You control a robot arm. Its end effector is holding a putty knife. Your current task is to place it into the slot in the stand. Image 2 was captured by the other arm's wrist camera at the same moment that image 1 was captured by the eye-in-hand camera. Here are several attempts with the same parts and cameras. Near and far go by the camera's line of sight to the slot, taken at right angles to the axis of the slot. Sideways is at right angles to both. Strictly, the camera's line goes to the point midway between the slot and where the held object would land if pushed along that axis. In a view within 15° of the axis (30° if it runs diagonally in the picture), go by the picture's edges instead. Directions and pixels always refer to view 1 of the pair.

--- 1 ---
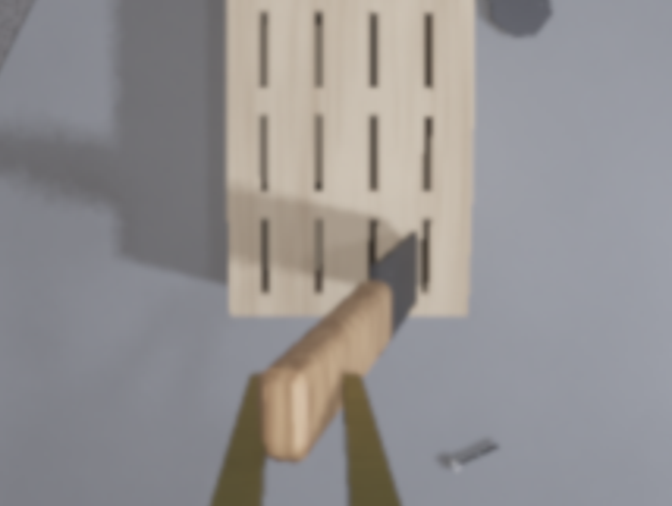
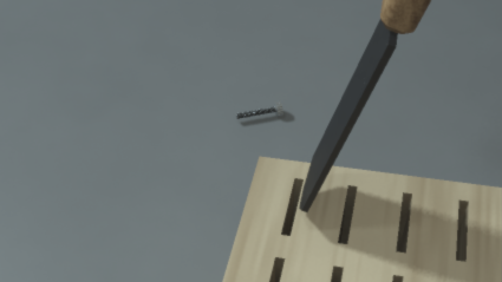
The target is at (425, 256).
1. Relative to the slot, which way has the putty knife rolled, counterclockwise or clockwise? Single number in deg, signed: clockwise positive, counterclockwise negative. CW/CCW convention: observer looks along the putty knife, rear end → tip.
-1
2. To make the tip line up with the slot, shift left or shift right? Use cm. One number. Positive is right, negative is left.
0.3
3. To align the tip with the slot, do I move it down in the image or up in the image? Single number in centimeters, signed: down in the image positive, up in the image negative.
-0.2
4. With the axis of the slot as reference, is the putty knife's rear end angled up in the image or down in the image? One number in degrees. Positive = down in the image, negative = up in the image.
1

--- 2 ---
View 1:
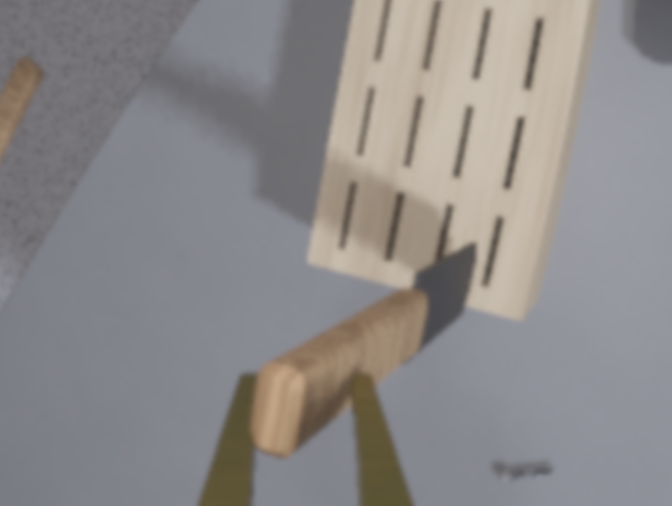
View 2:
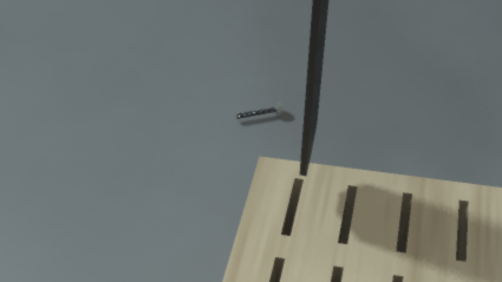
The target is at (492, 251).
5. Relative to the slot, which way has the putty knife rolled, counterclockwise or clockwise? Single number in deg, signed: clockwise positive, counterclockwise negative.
-1
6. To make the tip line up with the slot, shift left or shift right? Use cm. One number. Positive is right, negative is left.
0.5
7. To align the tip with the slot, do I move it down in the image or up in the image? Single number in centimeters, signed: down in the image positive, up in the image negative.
-0.7
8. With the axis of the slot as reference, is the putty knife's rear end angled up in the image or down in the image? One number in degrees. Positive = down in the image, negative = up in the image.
1

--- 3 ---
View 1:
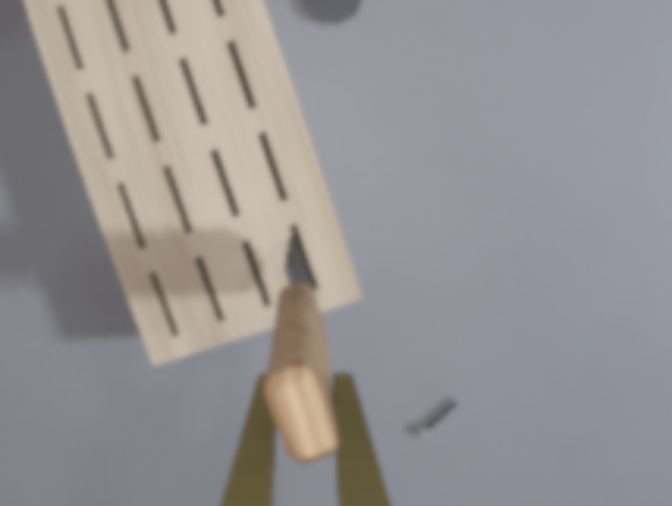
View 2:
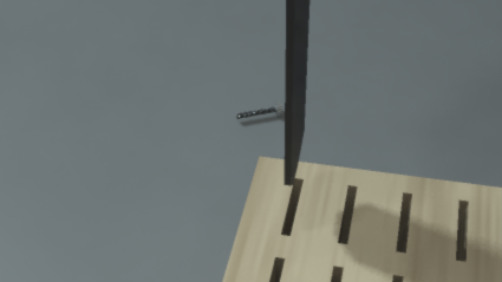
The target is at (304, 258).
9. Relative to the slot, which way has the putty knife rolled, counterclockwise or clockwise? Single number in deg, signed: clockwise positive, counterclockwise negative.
0
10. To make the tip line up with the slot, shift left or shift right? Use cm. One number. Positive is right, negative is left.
0.0
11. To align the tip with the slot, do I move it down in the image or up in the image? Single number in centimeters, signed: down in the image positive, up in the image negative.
0.0
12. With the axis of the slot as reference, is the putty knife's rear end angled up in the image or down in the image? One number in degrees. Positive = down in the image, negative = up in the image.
0

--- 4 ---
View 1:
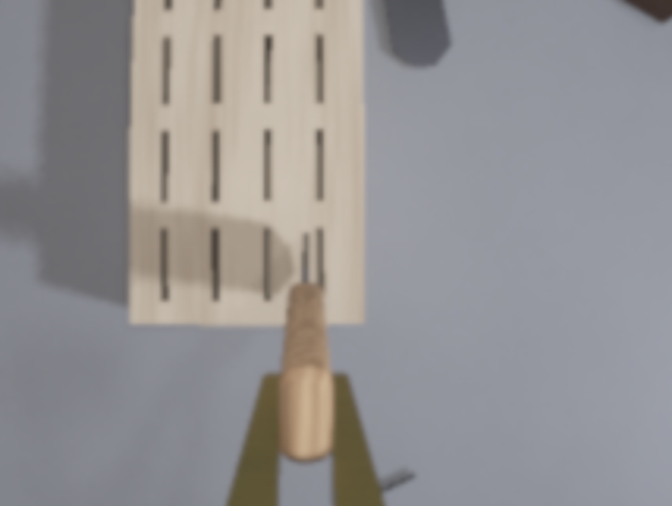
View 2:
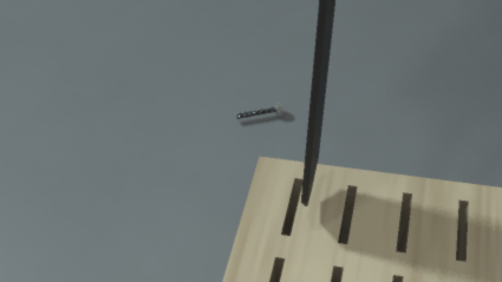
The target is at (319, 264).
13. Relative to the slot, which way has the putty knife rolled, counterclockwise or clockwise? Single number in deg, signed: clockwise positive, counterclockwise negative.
0
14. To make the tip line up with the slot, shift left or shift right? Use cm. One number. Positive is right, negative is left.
0.5
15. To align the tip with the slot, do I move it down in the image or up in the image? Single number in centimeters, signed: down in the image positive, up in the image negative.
0.0
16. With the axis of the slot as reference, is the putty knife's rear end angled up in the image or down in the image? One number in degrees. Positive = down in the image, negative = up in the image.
9

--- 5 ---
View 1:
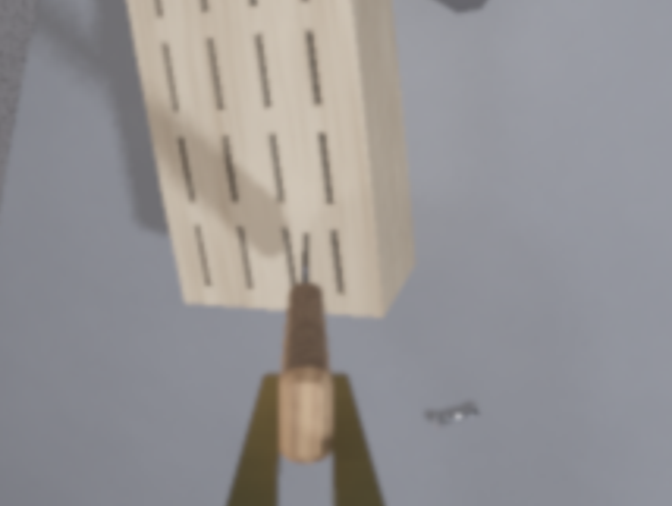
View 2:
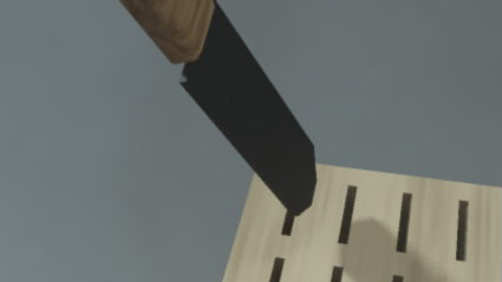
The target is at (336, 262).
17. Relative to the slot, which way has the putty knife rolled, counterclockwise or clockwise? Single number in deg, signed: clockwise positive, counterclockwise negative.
4
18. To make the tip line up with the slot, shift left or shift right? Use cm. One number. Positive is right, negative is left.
0.8
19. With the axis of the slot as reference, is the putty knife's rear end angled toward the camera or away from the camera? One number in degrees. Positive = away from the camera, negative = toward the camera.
-26

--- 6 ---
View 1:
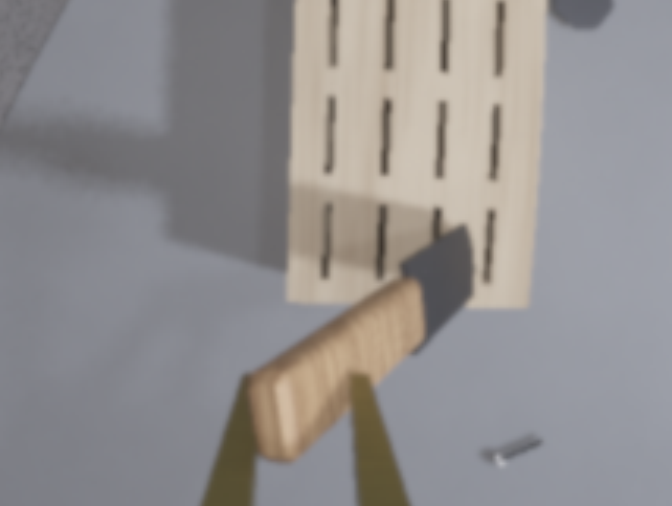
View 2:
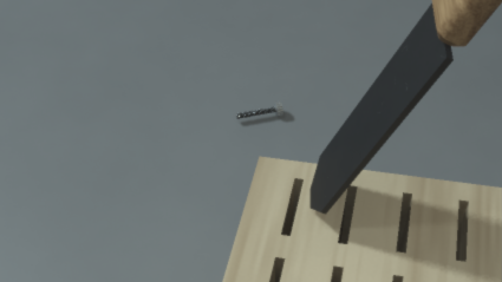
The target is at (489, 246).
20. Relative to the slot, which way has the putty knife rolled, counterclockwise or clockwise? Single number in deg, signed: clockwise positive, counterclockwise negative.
-9
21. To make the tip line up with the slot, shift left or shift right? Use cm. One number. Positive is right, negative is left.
0.6
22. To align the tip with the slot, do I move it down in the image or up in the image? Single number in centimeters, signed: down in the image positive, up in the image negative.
-0.3
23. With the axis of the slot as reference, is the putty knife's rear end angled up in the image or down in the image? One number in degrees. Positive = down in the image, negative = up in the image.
2
